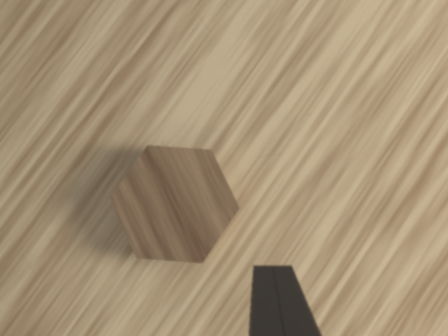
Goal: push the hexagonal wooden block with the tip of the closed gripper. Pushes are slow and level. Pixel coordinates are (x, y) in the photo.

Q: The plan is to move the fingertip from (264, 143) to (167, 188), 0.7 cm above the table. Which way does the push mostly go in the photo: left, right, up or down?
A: left

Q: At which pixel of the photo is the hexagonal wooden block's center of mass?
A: (176, 203)

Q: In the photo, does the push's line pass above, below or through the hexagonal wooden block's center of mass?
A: Above it

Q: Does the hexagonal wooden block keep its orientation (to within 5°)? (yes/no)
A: no
